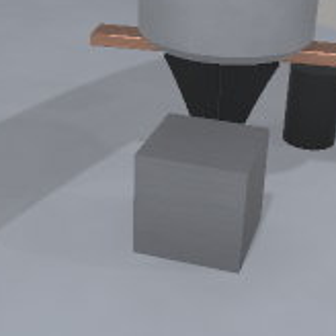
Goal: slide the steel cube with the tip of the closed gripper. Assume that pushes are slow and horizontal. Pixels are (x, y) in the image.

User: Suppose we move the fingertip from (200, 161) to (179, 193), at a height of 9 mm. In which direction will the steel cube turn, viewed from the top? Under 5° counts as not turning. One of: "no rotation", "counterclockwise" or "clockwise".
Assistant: counterclockwise
